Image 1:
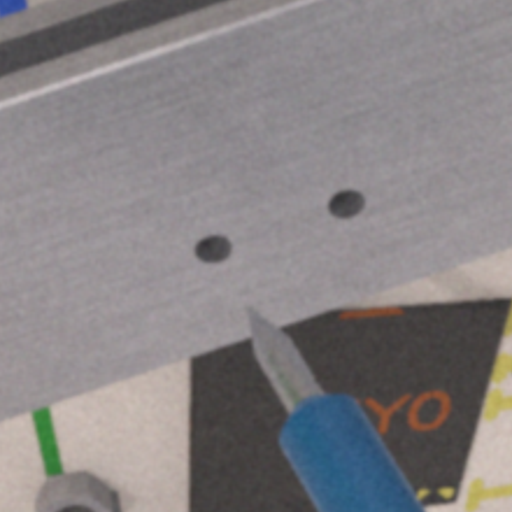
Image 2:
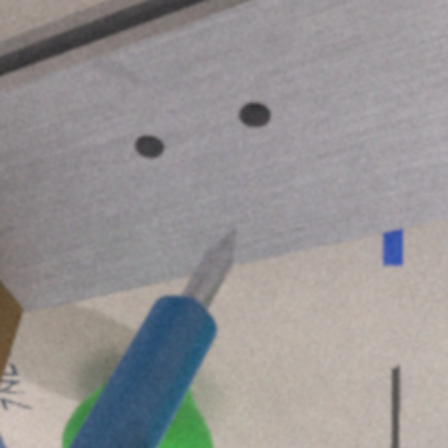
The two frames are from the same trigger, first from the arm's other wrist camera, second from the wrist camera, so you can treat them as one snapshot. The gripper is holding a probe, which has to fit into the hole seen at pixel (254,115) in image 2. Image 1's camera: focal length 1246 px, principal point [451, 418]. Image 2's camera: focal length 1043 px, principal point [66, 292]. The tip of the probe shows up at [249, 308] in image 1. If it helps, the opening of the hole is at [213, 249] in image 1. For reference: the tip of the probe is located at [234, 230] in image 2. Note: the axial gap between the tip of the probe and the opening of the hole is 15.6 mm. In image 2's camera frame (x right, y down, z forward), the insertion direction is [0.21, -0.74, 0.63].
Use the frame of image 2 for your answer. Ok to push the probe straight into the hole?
No. Swing the probe's tail end 15 degrees right, pivoting on its tip. Shift the probe 6.2 mm toward the camera. Then guide it straight in.
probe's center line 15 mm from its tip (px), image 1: [313, 414]
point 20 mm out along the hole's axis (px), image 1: [241, 381]
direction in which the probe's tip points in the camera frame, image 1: [-0.49, -0.73, 0.48]
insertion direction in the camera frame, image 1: [-0.26, -0.76, 0.59]
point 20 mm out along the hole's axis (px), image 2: [238, 221]
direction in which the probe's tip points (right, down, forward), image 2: [0.46, -0.69, 0.56]
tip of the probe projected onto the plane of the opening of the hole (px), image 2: [246, 150]
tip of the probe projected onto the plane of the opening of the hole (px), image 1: [226, 207]
